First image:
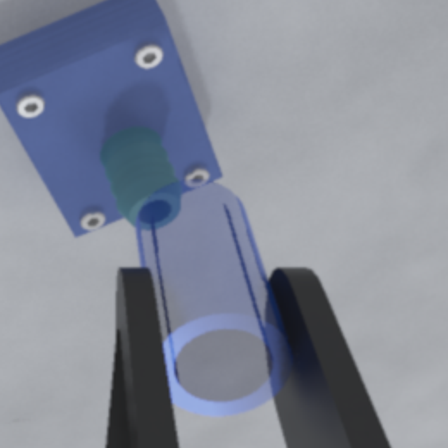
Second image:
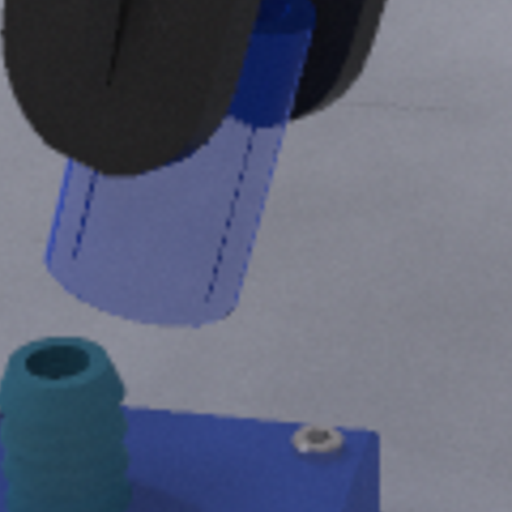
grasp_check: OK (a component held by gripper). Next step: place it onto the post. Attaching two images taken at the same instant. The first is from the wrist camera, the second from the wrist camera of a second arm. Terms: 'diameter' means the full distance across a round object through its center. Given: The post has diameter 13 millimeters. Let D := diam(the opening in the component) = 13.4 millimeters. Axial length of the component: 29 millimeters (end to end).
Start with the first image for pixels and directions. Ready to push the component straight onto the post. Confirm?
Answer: No. Swing the component's tail end 7° right and 15° to the far side, pivoting on its leading end. Shift the component 5.0 mm left and 10.9 mm to the far side. Then guide it straight on.
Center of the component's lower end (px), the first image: (191, 224)
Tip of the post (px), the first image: (154, 212)
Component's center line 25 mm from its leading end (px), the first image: (217, 341)
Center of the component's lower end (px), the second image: (141, 279)
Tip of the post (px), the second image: (57, 361)
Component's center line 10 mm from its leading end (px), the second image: (165, 184)
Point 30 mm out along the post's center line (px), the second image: (35, 87)
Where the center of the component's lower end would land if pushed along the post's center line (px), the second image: (148, 399)
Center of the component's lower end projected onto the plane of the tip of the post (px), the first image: (166, 166)
